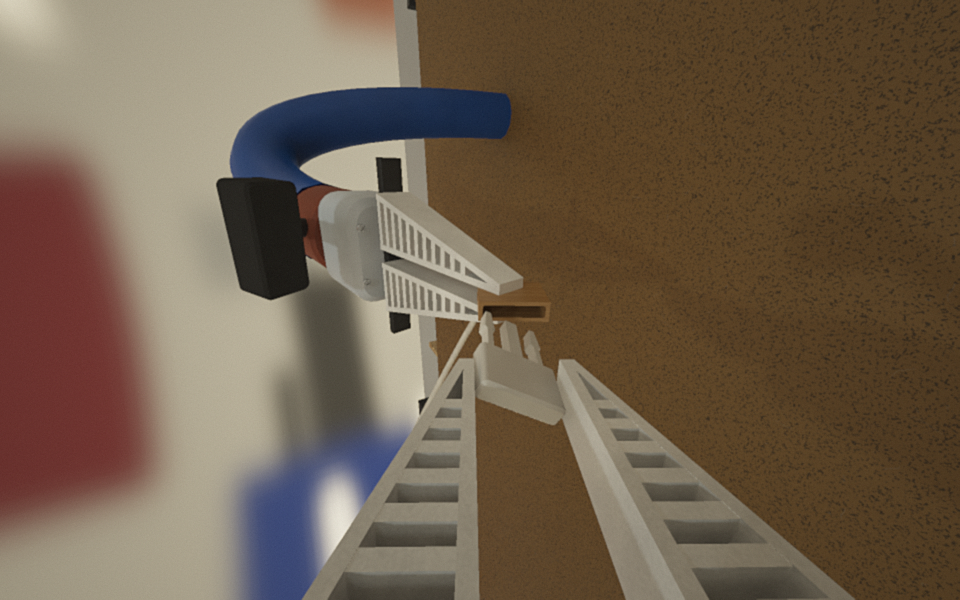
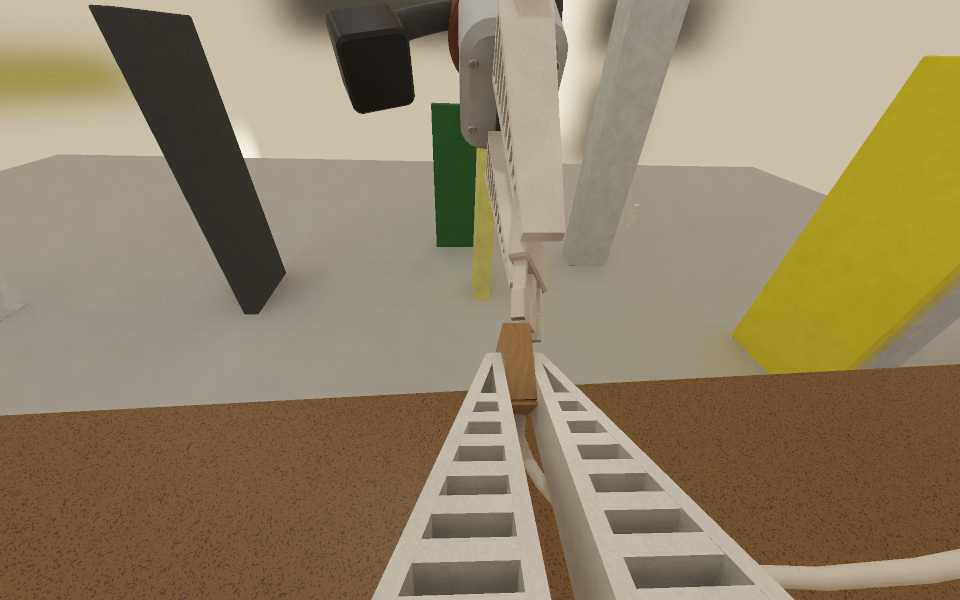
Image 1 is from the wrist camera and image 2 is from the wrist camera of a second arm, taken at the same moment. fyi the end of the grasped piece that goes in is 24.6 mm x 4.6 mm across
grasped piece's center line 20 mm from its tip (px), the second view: (528, 281)
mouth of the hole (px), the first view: (514, 311)
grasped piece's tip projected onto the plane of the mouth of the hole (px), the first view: (507, 323)
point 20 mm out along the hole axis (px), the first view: (521, 335)
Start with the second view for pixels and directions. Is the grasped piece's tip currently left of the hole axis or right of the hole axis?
right
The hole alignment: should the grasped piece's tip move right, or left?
left
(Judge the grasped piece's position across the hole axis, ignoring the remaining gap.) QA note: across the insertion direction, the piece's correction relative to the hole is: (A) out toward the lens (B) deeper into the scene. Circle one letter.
B
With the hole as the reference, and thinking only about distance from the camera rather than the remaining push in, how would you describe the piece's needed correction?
Further from the camera
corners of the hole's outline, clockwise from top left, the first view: (482, 305), (546, 306), (544, 318), (482, 317)
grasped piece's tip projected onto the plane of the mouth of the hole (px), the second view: (527, 337)
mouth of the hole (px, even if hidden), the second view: (510, 339)
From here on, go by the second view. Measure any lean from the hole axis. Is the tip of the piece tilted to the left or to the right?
The tip is tilted to the left.
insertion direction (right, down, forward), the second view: [0.01, 0.88, -0.47]
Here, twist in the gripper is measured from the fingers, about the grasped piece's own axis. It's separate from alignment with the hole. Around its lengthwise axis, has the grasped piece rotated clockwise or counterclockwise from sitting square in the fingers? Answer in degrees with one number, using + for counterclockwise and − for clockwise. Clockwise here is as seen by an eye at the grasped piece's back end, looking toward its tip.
-26
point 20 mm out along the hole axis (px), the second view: (507, 289)
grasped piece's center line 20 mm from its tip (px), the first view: (513, 358)
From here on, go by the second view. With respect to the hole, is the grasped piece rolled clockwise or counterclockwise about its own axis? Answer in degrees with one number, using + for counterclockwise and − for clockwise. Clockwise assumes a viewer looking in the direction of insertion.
-26
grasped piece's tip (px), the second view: (526, 330)
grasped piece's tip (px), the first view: (507, 326)
